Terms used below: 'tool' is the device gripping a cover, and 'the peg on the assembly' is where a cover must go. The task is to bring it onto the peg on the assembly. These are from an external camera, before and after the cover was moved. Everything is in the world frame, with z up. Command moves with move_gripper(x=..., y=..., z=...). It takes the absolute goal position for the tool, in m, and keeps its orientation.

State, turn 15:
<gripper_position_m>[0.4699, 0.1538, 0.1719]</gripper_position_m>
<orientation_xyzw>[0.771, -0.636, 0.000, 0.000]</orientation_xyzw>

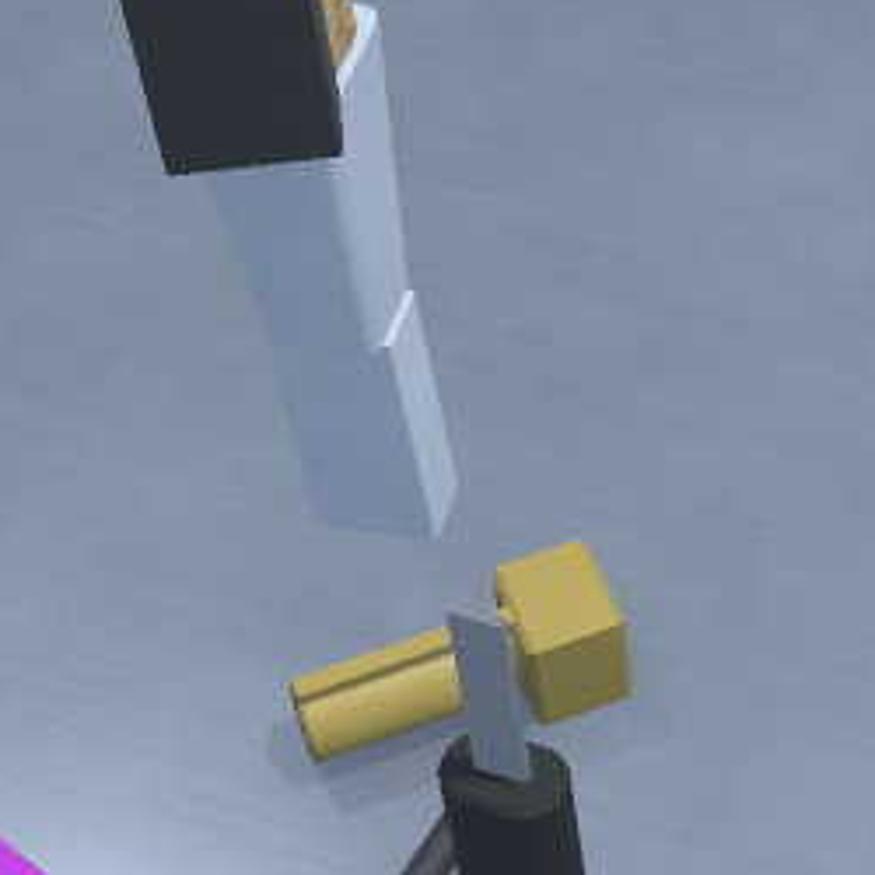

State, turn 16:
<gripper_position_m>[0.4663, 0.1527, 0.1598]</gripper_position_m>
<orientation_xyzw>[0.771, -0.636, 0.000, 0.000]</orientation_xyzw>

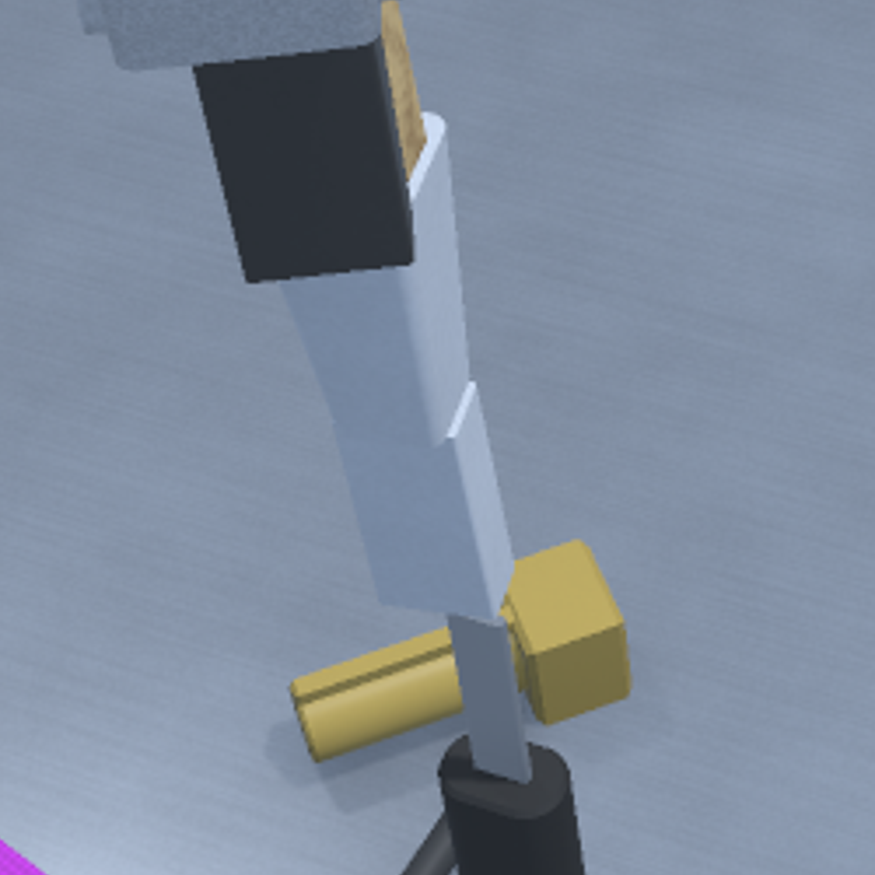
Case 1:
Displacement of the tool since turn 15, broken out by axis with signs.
[-0.0036, -0.0011, -0.0121]
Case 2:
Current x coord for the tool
0.4663 m
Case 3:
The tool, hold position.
move_gripper(x=0.4663, y=0.1527, z=0.1598)
